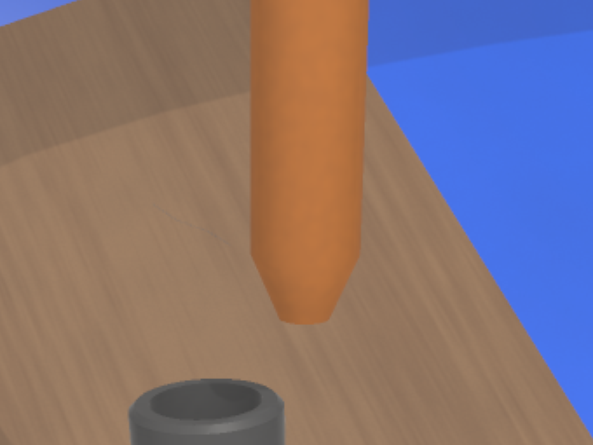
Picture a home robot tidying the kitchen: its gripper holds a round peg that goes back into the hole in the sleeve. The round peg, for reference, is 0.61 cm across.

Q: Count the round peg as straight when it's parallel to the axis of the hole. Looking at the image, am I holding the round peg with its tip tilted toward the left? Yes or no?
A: Yes
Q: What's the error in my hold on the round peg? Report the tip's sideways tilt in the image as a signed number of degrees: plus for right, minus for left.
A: -2°
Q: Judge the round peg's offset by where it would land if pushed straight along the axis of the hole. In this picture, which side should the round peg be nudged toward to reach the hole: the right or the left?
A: It should be nudged toward the left.
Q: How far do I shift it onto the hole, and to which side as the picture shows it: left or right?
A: 5.9 mm to the left
